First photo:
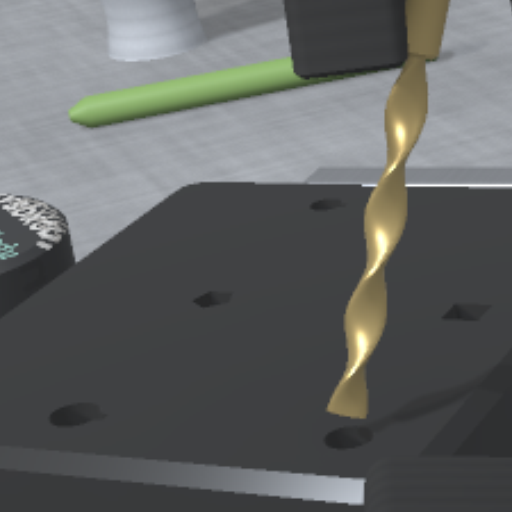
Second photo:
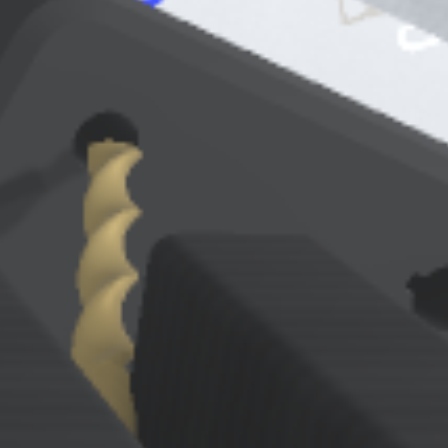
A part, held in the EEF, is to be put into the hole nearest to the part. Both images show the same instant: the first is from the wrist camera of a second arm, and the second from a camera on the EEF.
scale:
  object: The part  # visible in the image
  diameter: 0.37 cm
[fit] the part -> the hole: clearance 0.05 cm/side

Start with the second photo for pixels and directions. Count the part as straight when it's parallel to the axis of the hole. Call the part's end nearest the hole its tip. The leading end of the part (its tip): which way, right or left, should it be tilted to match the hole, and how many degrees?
Left, 18°
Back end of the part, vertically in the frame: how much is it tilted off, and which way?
9°, down
